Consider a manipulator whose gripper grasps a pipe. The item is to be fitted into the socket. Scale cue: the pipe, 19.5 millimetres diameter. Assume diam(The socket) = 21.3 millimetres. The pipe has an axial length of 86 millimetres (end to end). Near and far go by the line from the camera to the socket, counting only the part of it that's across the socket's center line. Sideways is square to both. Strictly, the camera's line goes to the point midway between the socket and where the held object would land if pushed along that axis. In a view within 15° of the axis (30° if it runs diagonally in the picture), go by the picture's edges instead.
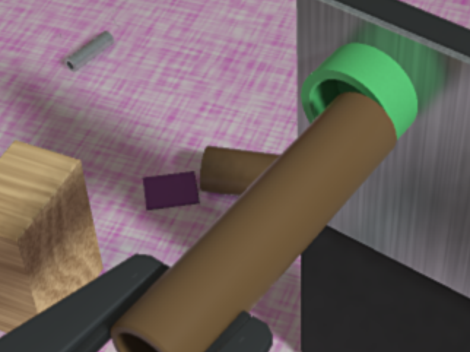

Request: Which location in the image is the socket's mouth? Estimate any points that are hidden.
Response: x=345, y=116
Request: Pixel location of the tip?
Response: x=363, y=124
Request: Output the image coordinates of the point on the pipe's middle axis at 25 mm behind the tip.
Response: x=308, y=184
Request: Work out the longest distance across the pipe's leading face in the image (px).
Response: 77
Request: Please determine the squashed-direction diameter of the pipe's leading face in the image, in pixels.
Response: 48
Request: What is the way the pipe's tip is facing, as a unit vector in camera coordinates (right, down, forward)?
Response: [0.54, -0.62, 0.57]
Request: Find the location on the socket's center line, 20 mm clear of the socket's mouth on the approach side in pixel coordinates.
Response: x=301, y=161
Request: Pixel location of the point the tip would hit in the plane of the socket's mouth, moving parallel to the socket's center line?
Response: x=367, y=121
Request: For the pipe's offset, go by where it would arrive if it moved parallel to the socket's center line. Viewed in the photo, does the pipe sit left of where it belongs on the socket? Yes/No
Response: No
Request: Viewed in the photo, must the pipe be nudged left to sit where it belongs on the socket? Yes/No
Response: Yes
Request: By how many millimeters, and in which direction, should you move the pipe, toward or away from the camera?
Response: 5 mm away from the camera
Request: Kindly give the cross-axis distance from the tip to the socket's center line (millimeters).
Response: 7
